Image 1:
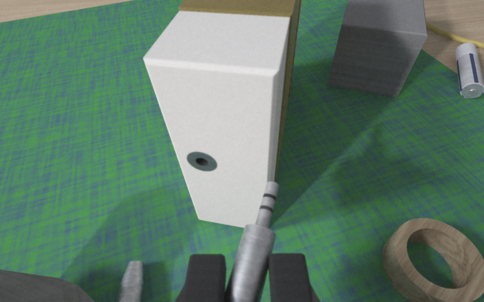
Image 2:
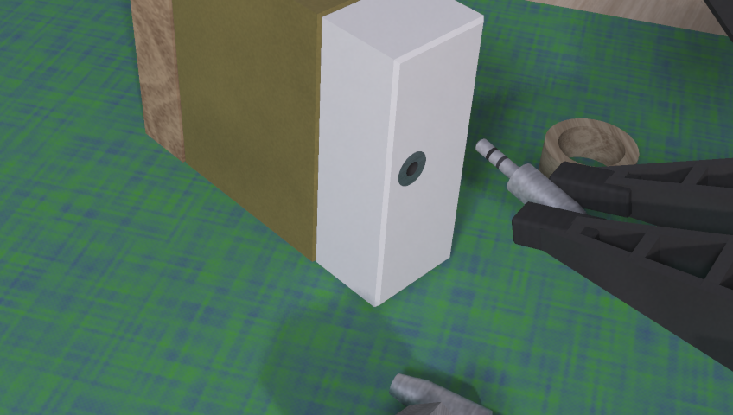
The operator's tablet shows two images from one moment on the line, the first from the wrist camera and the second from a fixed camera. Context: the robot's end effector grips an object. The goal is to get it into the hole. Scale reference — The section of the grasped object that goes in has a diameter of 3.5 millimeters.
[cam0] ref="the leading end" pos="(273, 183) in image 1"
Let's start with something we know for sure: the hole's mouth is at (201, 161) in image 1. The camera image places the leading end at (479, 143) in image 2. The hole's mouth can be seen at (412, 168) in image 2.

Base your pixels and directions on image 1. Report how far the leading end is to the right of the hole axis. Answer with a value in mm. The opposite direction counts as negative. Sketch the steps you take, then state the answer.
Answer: Leading end at (273, 183), hole at (201, 161)
Gap along the axis ≈ 2.5 mm
Pushed straight in, it lands at (274, 176)
Its miss has a component of 73.8 px right
Scale that way ≈ 3.49 px/mm
Offset = 73.8 / 3.49 = 21.1 mm
Answer: +21.1

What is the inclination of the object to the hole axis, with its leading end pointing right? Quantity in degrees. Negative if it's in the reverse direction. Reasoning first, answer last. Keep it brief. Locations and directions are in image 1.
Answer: Leading end at (273, 183)
20 mm back along its center line: (253, 254)
If it were straight, that would be at (261, 254)
The difference has a component of 6.4 px left
At about 4.24 px/mm, that's 6.4 / 4.24 = 1.5 mm
Its back end leans asin(1.5 / 20) = 4° that way, so its leading end points right
Answer: +4

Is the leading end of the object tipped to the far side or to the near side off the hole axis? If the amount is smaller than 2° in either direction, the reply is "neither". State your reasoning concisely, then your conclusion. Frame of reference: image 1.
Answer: Leading end at (273, 183)
20 mm back along its center line: (253, 254)
If it were straight, that would be at (261, 254)
The difference has a component of 3.4 px to the far side
At about 1.56 px/mm, that's 3.4 / 1.56 = 2.2 mm
Its back end leans asin(2.2 / 20) = 6° that way, so its leading end points to the near side
Answer: Near side
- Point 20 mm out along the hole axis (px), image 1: (178, 225)
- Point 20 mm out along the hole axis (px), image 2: (477, 212)
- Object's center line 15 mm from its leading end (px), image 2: (522, 180)
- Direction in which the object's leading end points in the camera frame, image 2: [-0.62, -0.60, 0.51]
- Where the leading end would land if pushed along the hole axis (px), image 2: (471, 138)
